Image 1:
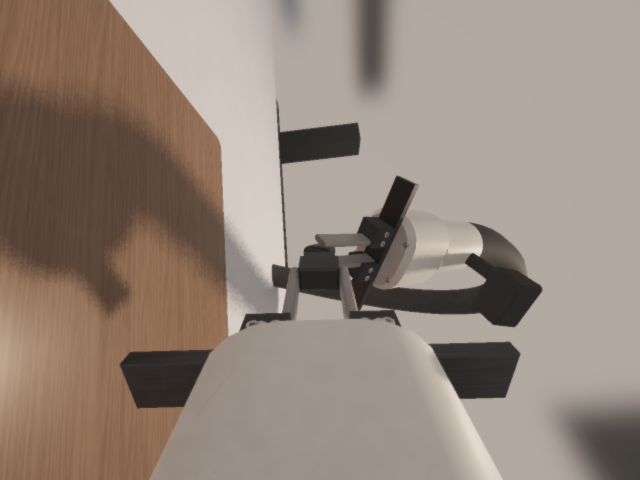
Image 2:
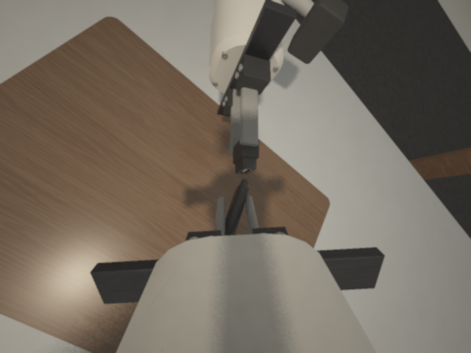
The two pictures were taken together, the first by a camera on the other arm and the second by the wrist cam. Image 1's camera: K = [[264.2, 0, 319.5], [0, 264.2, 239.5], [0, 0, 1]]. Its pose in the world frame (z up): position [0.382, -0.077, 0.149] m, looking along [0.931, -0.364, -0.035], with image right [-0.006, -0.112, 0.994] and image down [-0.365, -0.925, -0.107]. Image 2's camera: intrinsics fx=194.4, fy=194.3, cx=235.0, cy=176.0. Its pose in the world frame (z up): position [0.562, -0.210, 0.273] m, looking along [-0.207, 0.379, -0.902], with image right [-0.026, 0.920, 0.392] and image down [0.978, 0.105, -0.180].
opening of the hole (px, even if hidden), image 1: [319, 260]
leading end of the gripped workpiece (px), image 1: [315, 254]
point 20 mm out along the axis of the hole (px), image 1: [319, 246]
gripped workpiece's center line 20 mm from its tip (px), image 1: [320, 251]
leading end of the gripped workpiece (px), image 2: [244, 182]
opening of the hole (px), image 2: [245, 171]
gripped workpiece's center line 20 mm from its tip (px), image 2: [236, 206]
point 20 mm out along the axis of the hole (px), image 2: [245, 197]
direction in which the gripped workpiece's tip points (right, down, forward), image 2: [0.30, -0.85, 0.43]
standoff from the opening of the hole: 8.4 mm
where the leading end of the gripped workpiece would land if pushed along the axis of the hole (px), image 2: [244, 172]
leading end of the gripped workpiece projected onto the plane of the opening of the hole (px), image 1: [314, 259]

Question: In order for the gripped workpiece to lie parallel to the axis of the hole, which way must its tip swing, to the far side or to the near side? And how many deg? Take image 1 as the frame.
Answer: far side, 20°

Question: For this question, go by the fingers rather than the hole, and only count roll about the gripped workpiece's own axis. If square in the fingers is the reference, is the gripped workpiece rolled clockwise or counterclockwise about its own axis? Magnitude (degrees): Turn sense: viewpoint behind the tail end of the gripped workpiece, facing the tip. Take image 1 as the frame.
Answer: clockwise, 14°

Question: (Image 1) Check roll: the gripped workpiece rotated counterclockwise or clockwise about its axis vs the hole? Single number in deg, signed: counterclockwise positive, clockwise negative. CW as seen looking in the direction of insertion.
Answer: 7

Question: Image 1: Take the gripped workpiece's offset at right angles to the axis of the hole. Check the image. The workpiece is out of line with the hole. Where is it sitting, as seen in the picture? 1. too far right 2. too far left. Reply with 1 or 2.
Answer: 2

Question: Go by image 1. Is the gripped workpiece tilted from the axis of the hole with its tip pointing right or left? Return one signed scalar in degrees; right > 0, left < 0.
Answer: -9

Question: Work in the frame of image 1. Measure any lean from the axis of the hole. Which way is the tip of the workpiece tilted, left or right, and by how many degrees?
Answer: Left, 9 degrees
